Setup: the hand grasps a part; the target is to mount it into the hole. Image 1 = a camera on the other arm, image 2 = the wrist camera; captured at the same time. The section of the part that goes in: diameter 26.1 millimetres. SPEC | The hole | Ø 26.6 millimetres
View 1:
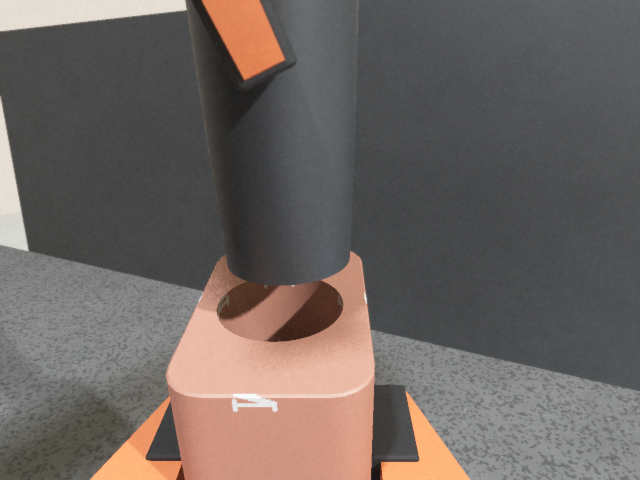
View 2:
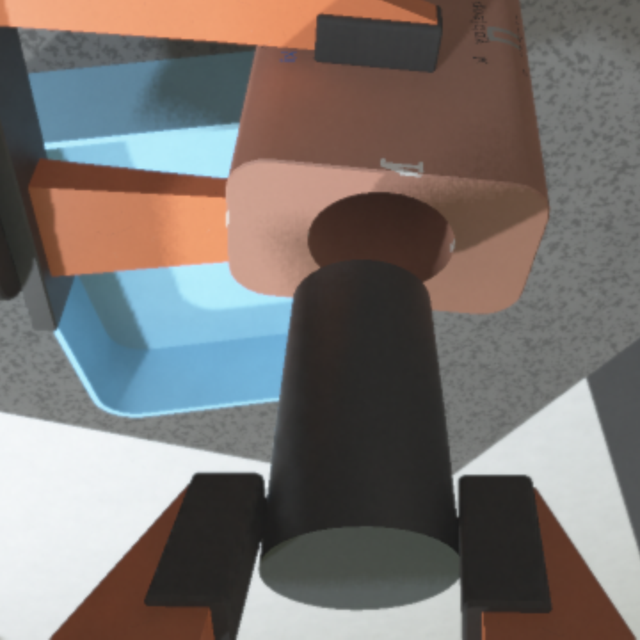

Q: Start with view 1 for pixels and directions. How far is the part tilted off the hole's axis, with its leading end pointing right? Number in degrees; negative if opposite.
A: 1

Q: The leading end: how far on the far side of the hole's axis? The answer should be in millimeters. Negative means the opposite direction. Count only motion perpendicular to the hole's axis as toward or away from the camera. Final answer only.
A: -3

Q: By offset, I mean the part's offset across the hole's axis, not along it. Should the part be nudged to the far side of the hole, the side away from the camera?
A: Yes

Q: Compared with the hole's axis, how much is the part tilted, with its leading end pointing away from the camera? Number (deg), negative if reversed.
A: -2

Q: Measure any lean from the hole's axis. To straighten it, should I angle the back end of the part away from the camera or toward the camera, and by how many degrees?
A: Toward the camera, 2 degrees

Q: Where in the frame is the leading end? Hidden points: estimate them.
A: [288, 257]

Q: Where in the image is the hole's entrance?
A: [280, 304]

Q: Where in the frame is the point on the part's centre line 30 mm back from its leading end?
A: [279, 98]

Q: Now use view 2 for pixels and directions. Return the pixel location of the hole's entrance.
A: [380, 244]

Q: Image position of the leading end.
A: [361, 305]

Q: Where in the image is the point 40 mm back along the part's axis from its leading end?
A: [361, 530]

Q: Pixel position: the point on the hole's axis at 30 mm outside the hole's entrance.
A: [375, 387]

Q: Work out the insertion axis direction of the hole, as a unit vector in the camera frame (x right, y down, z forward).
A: [0.02, -0.72, 0.69]

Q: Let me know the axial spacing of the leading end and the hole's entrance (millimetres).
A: 12 mm

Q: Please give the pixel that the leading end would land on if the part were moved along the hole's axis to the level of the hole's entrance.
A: [364, 251]

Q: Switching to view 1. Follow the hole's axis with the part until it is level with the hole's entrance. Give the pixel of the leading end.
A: [291, 311]
